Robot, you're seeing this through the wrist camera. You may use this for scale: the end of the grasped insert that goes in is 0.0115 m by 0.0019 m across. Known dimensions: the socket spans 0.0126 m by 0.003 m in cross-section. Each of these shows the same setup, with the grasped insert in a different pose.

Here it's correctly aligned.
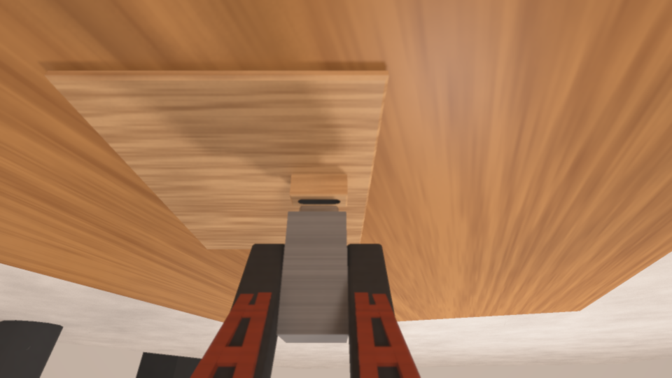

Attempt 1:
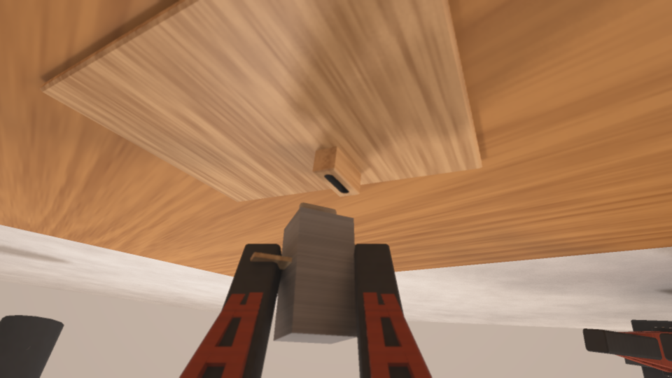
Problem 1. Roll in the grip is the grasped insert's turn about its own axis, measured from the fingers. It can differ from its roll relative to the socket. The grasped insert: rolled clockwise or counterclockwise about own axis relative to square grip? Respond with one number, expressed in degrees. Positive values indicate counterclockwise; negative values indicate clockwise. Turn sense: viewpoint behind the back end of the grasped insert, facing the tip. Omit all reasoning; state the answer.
-24

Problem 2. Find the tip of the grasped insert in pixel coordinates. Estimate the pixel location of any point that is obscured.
[318, 207]

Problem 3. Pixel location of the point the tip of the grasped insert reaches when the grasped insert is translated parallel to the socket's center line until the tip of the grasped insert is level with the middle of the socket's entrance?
[321, 186]

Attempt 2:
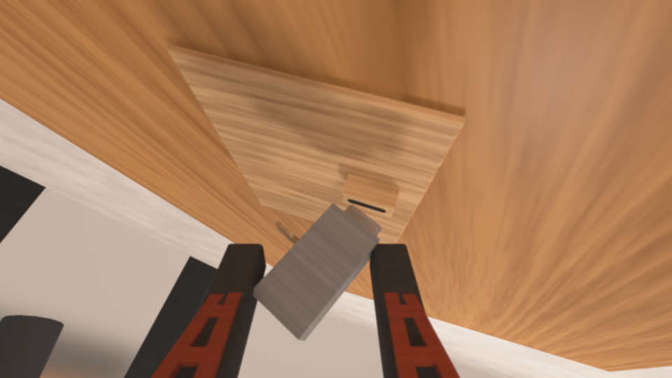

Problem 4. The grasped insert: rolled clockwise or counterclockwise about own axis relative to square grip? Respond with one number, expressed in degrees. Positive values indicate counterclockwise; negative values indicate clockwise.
0

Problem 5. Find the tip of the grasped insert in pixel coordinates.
[366, 216]

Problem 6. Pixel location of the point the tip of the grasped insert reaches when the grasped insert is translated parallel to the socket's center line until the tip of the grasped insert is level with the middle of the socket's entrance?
[372, 197]
